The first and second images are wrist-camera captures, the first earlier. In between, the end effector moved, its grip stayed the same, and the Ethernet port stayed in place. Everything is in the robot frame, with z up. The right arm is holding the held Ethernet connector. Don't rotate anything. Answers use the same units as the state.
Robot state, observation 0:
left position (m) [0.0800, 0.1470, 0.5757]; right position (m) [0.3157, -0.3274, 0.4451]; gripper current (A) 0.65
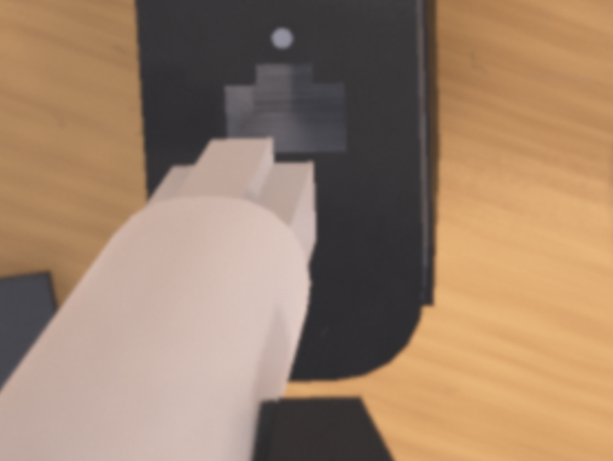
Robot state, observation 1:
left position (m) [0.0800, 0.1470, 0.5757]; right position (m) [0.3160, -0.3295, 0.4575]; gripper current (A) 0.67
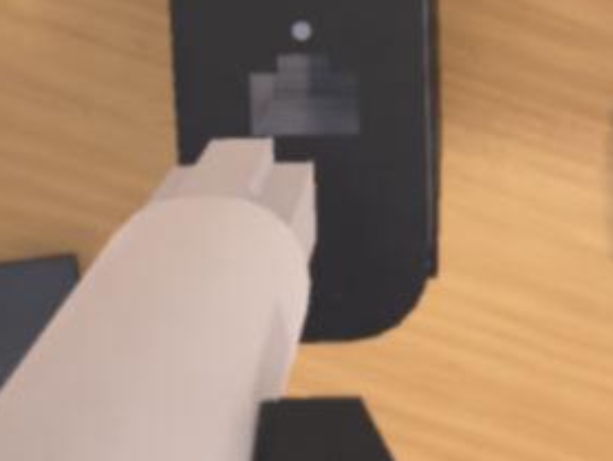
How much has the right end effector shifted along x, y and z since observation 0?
[0.0003, -0.0021, 0.0124]
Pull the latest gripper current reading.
0.67 A
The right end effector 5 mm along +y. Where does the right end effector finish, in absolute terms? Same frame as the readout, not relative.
[0.3160, -0.3245, 0.4575]
